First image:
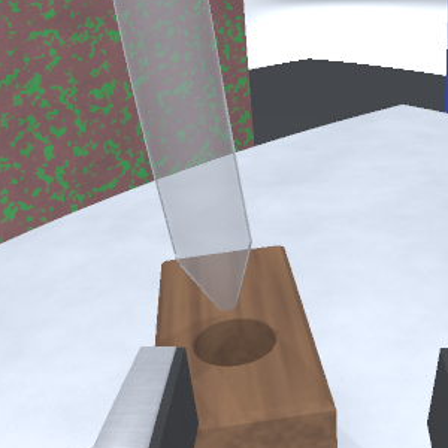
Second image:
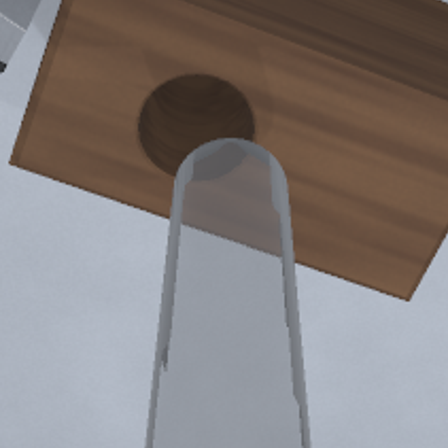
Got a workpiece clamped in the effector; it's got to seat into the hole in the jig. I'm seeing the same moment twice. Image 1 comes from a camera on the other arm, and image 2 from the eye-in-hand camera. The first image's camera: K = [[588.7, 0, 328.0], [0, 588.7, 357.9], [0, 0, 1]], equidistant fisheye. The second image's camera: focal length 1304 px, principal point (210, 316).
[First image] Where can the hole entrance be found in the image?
(234, 339)
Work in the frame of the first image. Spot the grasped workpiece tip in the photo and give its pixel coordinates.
(227, 305)
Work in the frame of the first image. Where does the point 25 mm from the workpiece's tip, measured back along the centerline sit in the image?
(203, 205)
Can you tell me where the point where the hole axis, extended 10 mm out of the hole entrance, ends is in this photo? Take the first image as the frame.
(229, 301)
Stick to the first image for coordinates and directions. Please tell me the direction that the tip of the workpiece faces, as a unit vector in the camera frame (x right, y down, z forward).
[0.10, 0.76, 0.64]
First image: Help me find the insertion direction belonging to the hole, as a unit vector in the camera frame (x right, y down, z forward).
[0.03, 0.80, 0.60]
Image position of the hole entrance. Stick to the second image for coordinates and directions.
(196, 130)
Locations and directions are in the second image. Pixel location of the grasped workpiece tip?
(230, 154)
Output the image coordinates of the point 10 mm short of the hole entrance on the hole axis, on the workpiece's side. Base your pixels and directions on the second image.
(194, 158)
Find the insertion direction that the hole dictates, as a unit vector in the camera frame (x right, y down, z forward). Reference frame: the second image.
[0.01, -0.55, 0.84]
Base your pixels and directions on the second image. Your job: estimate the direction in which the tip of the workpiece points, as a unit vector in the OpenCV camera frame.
[0.02, -0.47, 0.88]
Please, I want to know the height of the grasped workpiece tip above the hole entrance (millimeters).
5.5
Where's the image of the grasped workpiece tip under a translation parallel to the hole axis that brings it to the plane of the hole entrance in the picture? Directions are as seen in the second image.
(231, 139)
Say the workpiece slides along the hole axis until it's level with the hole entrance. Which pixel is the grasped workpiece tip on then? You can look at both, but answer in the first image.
(230, 326)
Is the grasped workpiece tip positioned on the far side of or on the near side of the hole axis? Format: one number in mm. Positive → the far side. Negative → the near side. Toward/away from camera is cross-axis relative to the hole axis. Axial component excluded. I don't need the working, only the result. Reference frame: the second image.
+1.4
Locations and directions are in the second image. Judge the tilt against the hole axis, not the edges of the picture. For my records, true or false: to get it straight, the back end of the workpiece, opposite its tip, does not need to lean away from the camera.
False
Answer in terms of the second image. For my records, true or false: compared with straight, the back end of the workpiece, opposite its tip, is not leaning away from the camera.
True
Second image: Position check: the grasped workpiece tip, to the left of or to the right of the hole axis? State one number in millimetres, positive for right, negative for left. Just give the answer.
+5.5
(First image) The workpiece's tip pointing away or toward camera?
away
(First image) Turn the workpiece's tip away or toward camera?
toward
